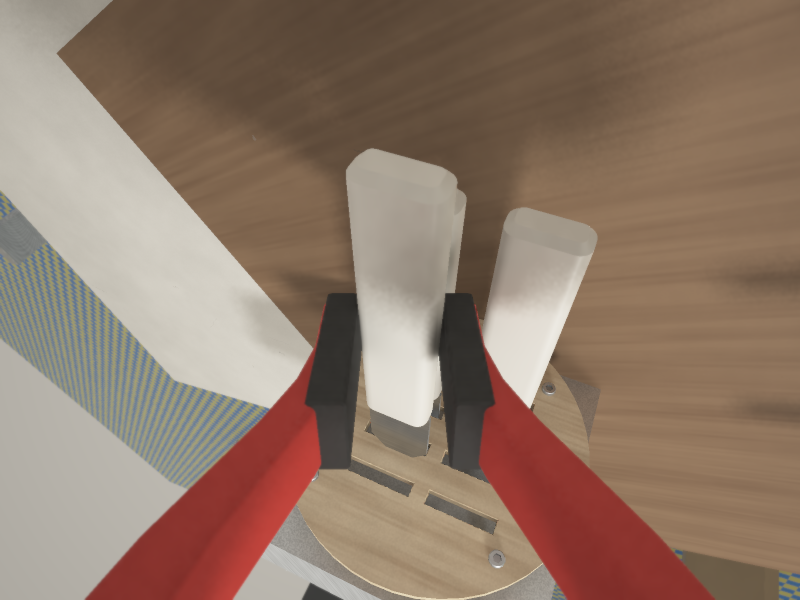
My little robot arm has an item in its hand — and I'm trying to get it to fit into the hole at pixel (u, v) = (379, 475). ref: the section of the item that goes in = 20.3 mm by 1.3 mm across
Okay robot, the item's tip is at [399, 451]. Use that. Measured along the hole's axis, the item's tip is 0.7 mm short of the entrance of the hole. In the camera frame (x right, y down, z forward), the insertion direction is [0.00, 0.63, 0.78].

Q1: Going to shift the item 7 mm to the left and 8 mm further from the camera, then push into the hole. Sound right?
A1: Not yet. That move goes the wrong way. Shift the item 7 mm to the left and 8 mm nearer to the camera. Then guide it straight in.
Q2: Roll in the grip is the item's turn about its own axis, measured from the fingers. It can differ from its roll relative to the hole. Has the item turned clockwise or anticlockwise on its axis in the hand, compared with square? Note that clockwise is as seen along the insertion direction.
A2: Clockwise
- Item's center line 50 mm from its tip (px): [399, 378]
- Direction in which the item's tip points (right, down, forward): [0.00, 0.63, 0.78]
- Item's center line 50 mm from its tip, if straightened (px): [399, 378]
